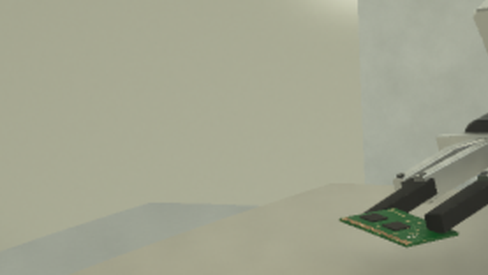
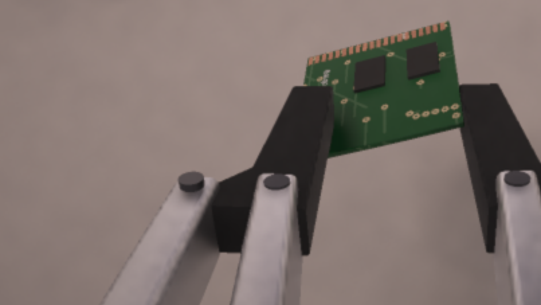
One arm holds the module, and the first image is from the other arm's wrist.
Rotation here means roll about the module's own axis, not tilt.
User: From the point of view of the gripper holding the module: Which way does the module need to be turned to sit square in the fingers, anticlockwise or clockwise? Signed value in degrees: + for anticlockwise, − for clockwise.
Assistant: -17
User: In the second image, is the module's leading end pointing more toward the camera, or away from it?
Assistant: Away
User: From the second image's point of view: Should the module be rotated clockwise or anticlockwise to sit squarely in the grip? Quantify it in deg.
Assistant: 17° clockwise
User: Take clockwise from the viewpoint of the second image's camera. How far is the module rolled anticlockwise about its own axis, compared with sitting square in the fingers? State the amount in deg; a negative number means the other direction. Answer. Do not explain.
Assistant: 17
